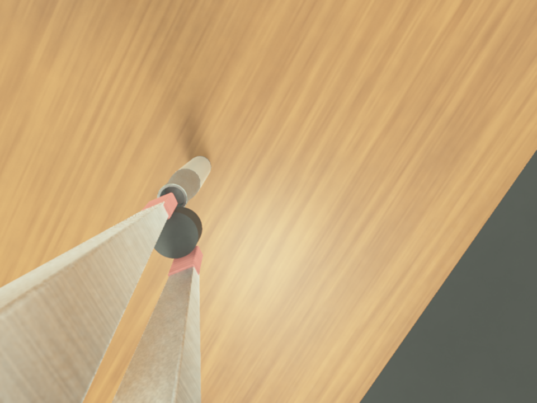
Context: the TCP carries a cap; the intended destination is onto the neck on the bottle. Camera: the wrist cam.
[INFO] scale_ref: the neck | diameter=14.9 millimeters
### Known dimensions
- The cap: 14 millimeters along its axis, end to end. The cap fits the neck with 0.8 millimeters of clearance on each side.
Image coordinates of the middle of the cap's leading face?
(180, 228)

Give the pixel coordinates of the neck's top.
(172, 198)

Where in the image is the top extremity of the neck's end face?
(171, 183)

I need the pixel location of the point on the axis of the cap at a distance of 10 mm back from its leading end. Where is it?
(176, 233)

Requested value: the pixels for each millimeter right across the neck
2.0

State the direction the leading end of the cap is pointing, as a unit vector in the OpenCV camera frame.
[-0.05, -0.14, 0.99]

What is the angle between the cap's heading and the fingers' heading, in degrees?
7°

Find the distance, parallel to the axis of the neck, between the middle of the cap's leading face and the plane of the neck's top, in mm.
9.5 mm

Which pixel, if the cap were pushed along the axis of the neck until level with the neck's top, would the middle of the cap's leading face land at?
(183, 222)

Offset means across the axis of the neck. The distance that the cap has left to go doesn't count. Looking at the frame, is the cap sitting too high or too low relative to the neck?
Too low

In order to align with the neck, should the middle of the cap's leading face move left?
yes

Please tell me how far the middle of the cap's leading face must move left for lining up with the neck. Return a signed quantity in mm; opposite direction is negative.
+5.0
